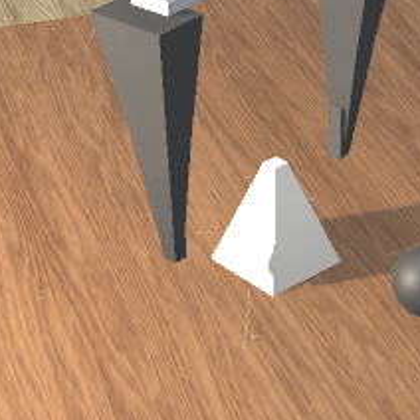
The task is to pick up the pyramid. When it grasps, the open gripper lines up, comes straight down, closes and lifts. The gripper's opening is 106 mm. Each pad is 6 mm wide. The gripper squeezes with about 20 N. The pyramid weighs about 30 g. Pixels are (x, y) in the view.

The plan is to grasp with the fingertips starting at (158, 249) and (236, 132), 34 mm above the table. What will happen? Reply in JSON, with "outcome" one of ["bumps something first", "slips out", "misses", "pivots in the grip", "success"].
{"outcome": "misses"}
